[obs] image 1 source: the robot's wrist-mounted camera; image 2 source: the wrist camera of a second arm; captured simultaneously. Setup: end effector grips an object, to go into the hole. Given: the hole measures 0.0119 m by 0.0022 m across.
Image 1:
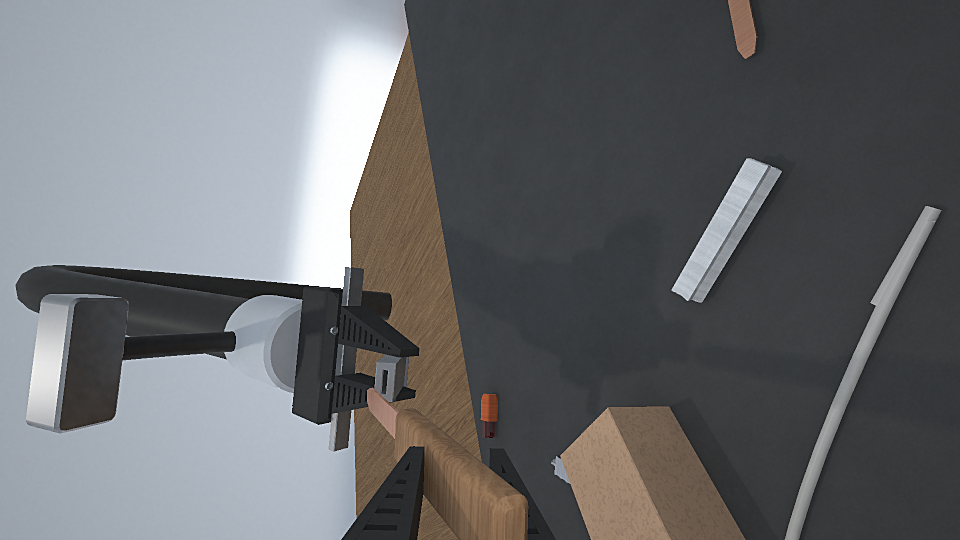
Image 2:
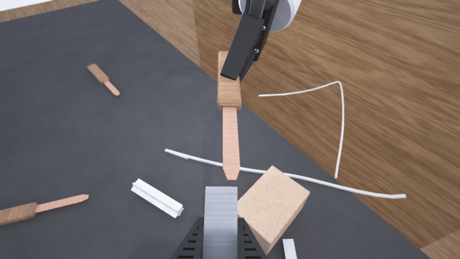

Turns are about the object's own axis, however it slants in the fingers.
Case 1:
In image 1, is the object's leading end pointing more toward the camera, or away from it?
away
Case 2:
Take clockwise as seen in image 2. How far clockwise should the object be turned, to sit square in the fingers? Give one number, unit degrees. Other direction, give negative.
0
